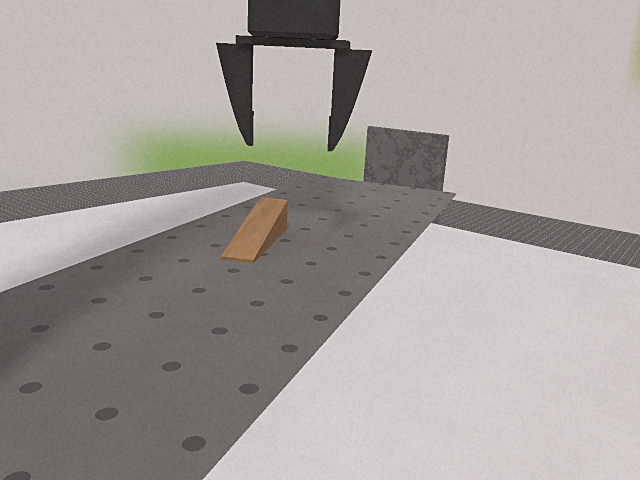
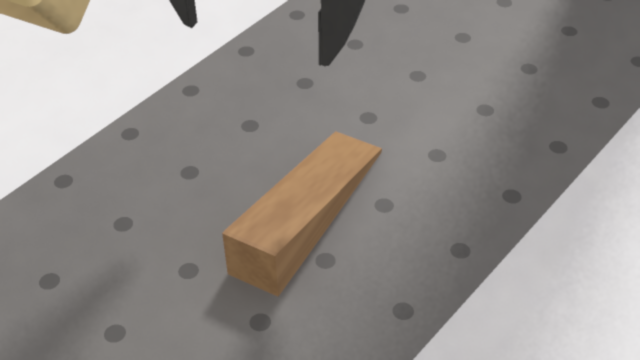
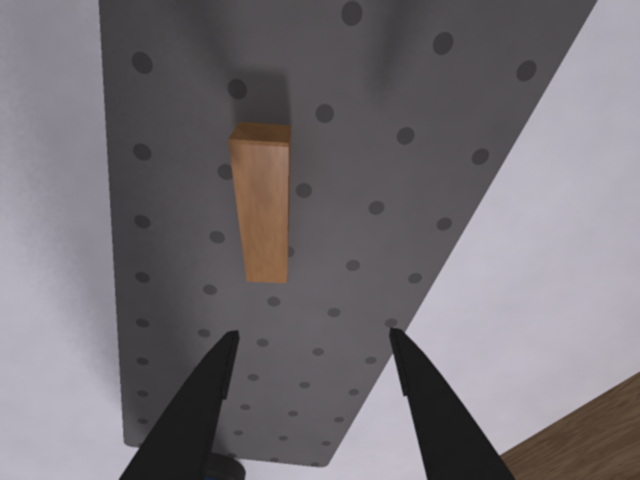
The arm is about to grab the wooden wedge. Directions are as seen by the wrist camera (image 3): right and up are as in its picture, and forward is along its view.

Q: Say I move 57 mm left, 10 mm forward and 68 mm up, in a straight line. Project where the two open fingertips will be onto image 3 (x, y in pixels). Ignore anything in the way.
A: [116, 174] and [257, 173]

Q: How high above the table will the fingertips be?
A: 40 mm

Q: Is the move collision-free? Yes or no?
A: Yes
